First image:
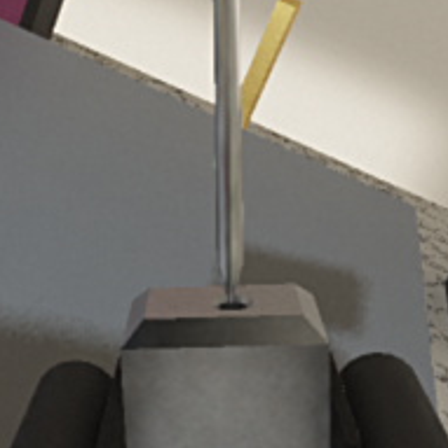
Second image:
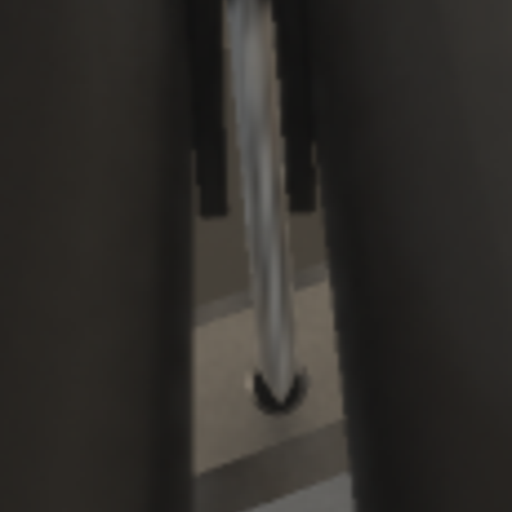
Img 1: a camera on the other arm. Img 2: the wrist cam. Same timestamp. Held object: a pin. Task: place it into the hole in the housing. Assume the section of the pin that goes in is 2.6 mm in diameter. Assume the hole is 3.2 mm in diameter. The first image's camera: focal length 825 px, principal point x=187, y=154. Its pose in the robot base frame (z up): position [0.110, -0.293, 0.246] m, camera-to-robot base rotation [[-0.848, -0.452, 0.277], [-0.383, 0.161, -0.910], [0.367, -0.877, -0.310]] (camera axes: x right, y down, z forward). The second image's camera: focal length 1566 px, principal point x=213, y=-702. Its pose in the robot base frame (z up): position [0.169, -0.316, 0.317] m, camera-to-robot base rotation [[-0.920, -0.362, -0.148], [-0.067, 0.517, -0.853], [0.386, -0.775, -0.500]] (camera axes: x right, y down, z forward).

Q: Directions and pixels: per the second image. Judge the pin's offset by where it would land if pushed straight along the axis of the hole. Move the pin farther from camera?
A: Yes

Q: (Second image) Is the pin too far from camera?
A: No
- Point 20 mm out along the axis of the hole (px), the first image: x=225, y=108
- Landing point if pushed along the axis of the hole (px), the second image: x=281, y=405
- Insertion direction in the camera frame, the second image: [0.04, 0.83, 0.55]
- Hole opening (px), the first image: x=232, y=302
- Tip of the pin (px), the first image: x=230, y=302
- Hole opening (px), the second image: x=276, y=379

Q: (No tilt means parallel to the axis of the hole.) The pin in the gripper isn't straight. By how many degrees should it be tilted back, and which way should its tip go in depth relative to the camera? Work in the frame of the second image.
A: 9°, tip away from the camera

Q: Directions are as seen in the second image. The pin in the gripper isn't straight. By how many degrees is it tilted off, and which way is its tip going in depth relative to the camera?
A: 9°, tip toward the camera
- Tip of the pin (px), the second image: x=281, y=401
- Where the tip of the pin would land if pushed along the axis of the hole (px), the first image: x=230, y=308
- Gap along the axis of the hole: 1 mm
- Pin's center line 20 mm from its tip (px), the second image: x=265, y=202
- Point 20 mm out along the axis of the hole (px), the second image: x=270, y=232
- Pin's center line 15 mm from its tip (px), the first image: x=228, y=152
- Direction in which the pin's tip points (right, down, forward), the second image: [0.07, 0.91, 0.42]

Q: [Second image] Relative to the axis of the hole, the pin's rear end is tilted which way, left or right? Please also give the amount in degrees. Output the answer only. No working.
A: 1 degree left

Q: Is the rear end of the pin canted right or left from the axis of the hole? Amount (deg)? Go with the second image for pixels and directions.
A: 1 degree left

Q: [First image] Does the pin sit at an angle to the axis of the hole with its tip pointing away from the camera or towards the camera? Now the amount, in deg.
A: 9 degrees towards

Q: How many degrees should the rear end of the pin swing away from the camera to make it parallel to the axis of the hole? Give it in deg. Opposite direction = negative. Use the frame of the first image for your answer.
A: -9

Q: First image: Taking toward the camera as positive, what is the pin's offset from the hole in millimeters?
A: 2 mm
